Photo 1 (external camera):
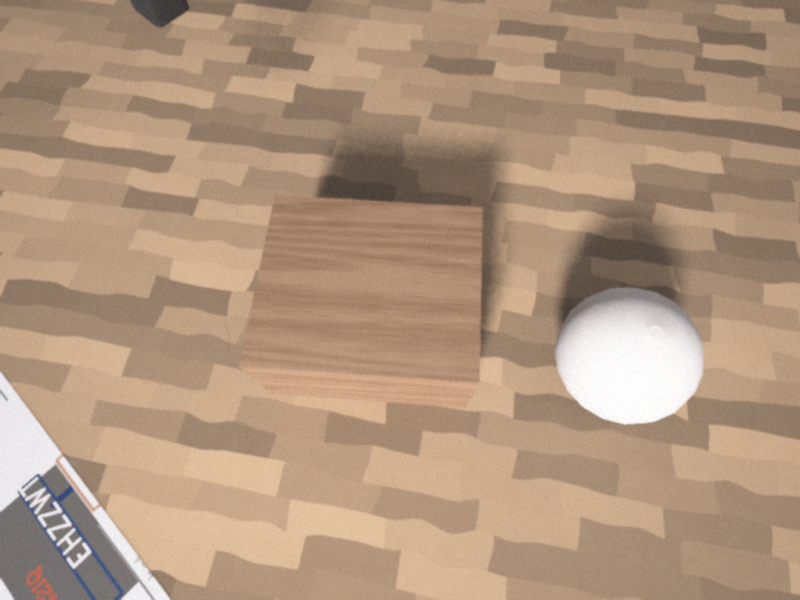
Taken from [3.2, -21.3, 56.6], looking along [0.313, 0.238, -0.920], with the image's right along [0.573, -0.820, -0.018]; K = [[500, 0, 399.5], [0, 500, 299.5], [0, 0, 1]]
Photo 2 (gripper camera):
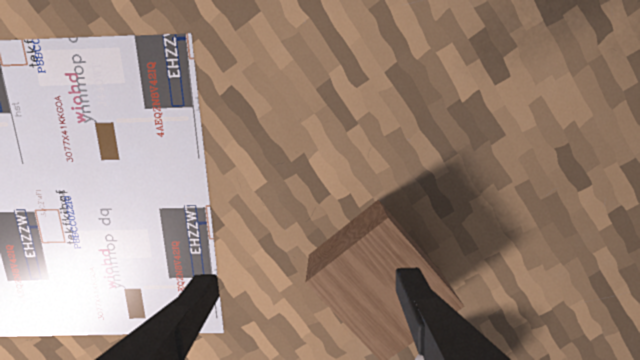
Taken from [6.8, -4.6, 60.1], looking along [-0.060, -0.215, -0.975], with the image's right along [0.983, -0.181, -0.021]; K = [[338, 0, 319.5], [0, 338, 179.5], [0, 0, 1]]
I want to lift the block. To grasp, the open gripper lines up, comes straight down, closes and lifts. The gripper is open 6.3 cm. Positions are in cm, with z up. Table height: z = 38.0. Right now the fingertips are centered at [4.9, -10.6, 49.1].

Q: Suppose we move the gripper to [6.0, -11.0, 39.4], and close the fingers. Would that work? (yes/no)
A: no

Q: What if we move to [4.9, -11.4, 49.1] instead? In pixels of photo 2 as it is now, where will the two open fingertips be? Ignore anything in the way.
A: [224, 304] and [398, 299]

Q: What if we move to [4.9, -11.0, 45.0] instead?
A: [247, 247] and [379, 242]
